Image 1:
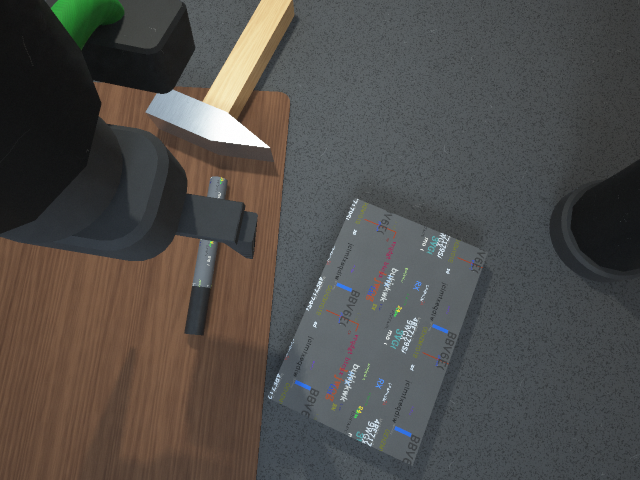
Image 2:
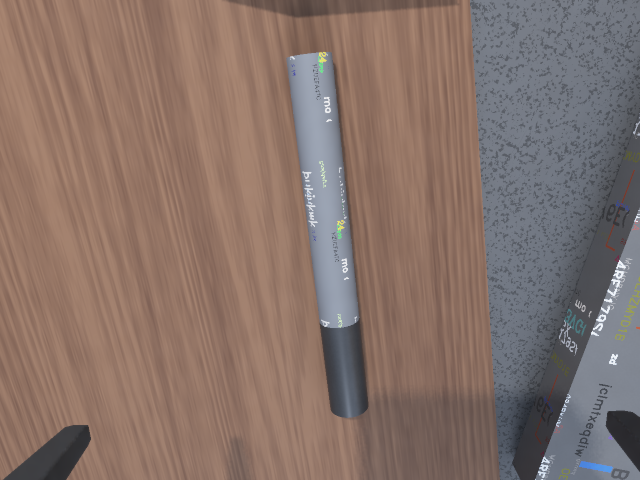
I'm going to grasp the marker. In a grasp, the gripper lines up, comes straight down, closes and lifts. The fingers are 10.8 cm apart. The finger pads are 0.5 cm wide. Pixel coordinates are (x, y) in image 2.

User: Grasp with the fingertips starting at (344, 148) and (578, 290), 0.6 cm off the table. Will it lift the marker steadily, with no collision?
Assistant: No.
